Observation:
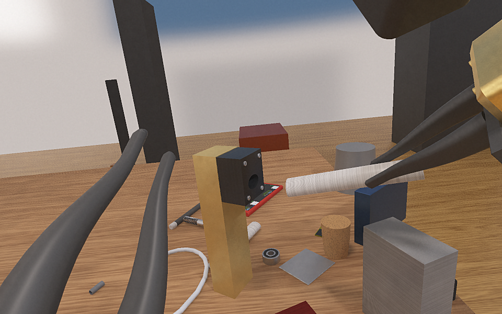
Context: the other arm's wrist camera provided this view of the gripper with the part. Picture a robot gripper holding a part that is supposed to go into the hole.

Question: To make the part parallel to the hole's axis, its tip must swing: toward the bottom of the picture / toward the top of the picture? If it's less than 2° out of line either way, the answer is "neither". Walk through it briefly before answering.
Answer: Tip at (288, 187)
50 mm back along its center line: (347, 178)
If it were straight, that would be at (347, 195)
The difference has a component of 16.1 px toward the top of the picture
At about 1.28 px/mm, that's 16.1 / 1.28 = 12.6 mm
Its back end leans asin(12.6 / 50) = 15° that way, so its tip points toward the bottom of the picture
Answer: Up
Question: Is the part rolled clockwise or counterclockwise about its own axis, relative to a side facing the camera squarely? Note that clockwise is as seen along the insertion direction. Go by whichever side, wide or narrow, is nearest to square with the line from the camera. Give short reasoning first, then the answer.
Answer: Across its tip, its midline runs from (288, 196) to (288, 179)
Square to the camera, that would run from (290, 197) to (286, 177)
So it's rolled about 30° clockwise
Answer: Clockwise
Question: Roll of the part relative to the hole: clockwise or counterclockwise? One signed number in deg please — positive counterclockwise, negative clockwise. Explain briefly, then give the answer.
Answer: Across its tip, its midline runs from (288, 196) to (288, 179)
Matched to the hole, that would run from (285, 191) to (291, 184)
So it's rolled about 42° counterclockwise
Answer: 42
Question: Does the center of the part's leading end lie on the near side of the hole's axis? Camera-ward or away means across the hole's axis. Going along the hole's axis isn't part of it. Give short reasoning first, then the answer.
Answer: Tip at (288, 187), hole at (253, 181)
Gap along the axis ≈ 32.0 mm
Pushed straight in, it lands at (256, 183)
Its miss has a component of 3.3 px to the far side
Scale that way ≈ 0.54 px/mm
Offset = 3.3 / 0.54 = 6.1 mm
Answer: No
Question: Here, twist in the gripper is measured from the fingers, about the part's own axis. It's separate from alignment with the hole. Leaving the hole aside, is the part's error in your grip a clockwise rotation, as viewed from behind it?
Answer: No
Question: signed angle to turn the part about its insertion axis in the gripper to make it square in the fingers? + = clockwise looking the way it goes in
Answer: +22°
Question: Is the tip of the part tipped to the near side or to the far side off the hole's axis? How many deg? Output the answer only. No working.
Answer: Near side, 2°
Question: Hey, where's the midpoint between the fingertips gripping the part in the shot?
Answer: (369, 175)
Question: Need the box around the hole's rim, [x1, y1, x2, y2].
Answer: [248, 174, 258, 189]
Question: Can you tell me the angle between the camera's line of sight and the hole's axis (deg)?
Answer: 60°
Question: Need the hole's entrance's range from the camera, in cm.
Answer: 26.0 cm
